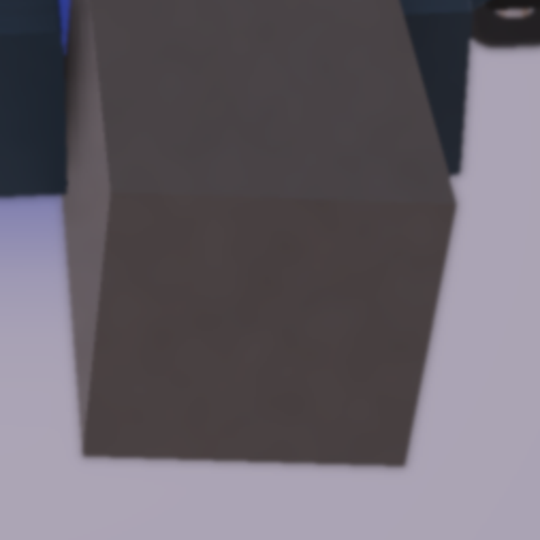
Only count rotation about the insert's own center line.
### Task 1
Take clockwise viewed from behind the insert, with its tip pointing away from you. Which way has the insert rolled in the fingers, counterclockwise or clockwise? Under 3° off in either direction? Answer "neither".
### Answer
counterclockwise

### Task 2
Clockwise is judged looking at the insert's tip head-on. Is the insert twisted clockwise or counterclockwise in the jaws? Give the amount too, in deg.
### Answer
6° clockwise

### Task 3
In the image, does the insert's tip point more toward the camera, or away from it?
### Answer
toward

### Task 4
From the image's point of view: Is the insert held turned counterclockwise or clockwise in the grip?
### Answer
clockwise
